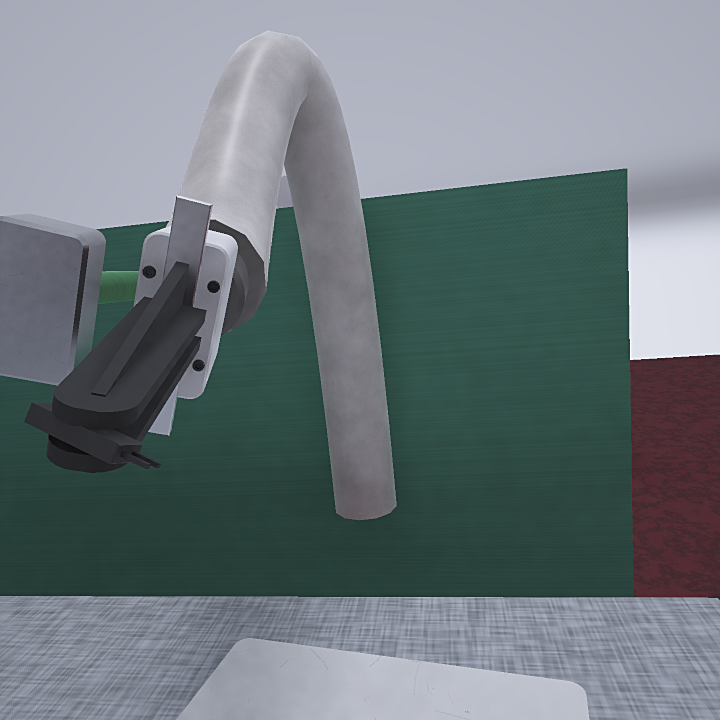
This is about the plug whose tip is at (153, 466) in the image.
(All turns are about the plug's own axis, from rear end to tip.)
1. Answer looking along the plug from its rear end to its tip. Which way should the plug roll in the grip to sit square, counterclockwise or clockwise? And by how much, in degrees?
clockwise, 18 degrees
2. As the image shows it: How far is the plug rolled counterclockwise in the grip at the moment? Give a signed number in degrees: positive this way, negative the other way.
-18
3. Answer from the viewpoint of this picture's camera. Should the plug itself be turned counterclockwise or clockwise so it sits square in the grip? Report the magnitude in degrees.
counterclockwise, 18 degrees
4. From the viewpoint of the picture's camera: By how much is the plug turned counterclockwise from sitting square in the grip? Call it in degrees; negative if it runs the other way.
-18
